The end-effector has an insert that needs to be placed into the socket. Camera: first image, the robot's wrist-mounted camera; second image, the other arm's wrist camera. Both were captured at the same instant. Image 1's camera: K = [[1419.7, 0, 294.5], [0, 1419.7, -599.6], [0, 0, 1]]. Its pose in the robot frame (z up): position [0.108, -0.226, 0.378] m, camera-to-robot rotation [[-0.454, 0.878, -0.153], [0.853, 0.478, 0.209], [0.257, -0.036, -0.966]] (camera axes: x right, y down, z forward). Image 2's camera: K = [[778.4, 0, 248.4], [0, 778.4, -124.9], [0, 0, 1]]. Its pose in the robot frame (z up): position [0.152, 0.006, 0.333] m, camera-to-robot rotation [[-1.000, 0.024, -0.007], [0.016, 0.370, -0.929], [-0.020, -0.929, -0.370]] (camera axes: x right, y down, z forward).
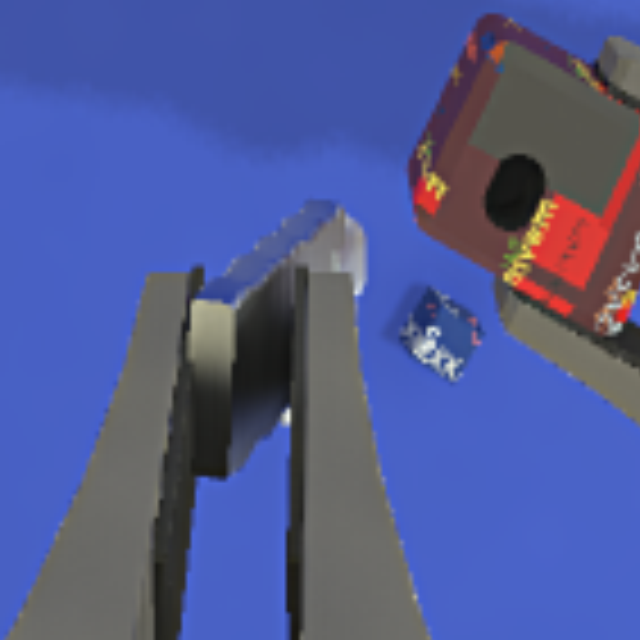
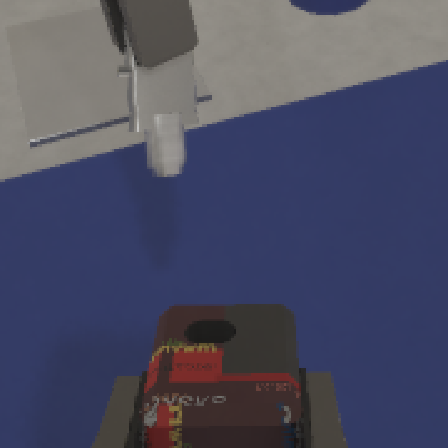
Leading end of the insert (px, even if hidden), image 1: (349, 249)
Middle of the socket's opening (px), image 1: (514, 192)
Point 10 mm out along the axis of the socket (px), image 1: (525, 220)
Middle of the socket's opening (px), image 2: (210, 331)
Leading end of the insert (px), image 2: (167, 174)
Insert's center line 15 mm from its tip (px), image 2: (163, 105)
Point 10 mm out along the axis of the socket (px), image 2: (208, 283)
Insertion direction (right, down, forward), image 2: [0.03, 1.00, 0.07]
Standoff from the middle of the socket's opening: 22.5 mm
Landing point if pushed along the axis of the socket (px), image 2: (171, 270)
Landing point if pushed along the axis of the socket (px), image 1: (345, 183)
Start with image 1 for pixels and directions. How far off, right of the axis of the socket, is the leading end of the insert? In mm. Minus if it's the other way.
-22.9
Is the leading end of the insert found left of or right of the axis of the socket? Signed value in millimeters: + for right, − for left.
-22.9
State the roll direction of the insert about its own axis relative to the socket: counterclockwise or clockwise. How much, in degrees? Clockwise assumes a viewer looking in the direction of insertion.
27.9° counterclockwise
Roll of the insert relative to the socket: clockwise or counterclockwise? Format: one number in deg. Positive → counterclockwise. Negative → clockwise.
+27.9
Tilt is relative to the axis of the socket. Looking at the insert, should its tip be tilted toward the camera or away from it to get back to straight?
toward
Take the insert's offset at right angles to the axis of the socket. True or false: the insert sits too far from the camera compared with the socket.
False
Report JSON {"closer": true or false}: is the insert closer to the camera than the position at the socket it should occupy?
{"closer": true}
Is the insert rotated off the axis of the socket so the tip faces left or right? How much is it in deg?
17.3° right
